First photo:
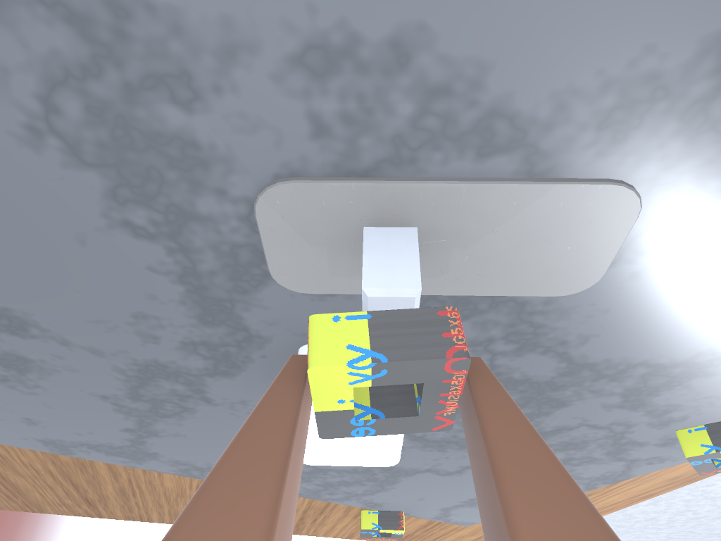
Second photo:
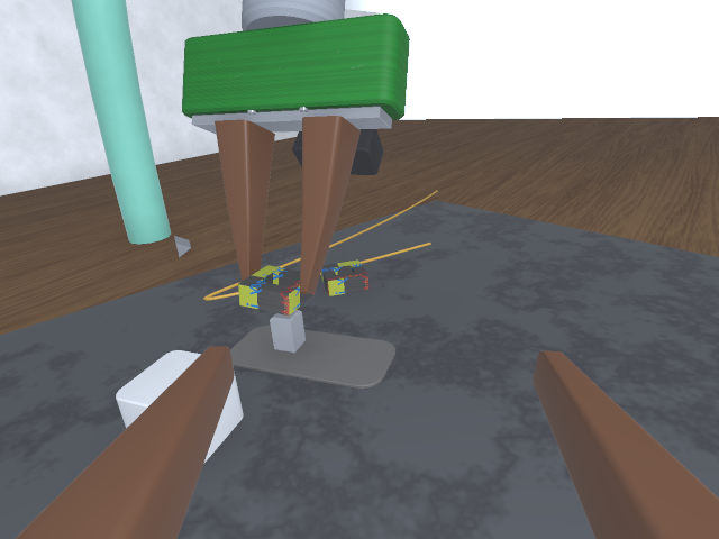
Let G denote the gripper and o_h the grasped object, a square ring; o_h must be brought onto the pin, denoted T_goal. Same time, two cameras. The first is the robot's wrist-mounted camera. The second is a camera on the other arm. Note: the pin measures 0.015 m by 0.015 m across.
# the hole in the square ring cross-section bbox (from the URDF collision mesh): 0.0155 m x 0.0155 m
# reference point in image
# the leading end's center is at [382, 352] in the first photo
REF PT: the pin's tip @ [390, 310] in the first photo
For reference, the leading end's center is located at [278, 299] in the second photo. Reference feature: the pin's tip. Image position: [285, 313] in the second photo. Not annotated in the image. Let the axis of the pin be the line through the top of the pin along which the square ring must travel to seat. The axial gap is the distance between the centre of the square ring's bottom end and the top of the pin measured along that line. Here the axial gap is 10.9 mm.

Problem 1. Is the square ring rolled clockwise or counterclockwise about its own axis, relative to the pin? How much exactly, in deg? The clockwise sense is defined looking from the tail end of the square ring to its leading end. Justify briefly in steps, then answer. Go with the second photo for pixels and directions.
Across its leading end, its midline runs from [254, 294] to [302, 304]
Matched to the pin, that would run from [254, 294] to [302, 304]
So it's rolled about 0°
=> 0°

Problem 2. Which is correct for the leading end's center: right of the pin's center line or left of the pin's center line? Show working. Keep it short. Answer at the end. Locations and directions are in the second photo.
Leading end at [278, 299], pin at [285, 313]
Gap along the axis ≈ 10.9 mm
Pushed straight on, it lands at [280, 314]
Its miss has a component of 5.2 px left
Scale that way ≈ 1.62 px/mm
Offset = 5.2 / 1.62 = 3.2 mm
=> Left

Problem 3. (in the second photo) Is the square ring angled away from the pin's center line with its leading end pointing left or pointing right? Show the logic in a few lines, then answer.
Leading end at [278, 299]
10 mm back along its center line: [277, 284]
If it were straight, that would be at [275, 284]
The difference has a component of 1.8 px right
At about 1.67 px/mm, that's 1.8 / 1.67 = 1.1 mm
Its tail end leans asin(1.1 / 10) = 6° that way, so its leading end points left
=> Left
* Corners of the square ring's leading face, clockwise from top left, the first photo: [307, 313], [458, 305], [442, 383], [319, 391]
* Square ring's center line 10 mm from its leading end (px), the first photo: [386, 388]
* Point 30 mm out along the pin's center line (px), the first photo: [392, 422]
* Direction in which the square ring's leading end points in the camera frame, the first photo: [-0.06, -0.73, 0.69]
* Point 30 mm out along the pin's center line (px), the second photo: [279, 269]
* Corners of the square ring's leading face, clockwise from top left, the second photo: [238, 305], [268, 284], [315, 293], [289, 316]
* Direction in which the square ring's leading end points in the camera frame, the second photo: [-0.04, 0.93, 0.37]
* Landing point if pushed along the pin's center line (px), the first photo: [381, 315]
